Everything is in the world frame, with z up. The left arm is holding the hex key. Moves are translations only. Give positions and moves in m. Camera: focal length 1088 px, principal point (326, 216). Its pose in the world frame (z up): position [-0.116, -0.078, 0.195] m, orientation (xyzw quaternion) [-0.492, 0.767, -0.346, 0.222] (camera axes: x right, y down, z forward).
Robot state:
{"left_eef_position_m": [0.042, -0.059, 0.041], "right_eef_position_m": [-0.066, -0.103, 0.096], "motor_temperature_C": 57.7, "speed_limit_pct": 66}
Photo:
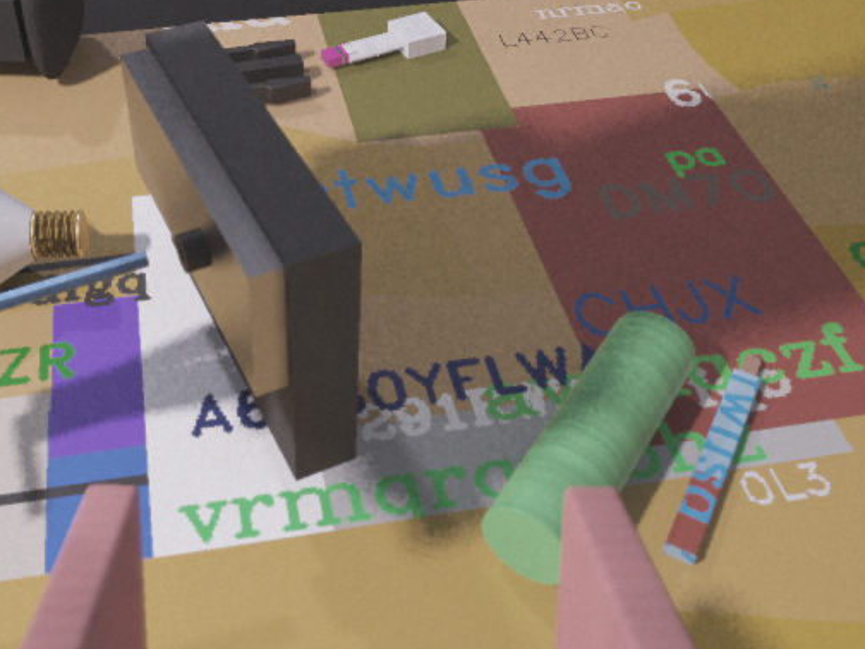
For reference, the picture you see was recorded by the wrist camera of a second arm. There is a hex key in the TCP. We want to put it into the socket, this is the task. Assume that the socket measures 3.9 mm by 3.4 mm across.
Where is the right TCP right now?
[-0.066, -0.103, 0.096]
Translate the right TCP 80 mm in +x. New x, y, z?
[0.014, -0.103, 0.096]
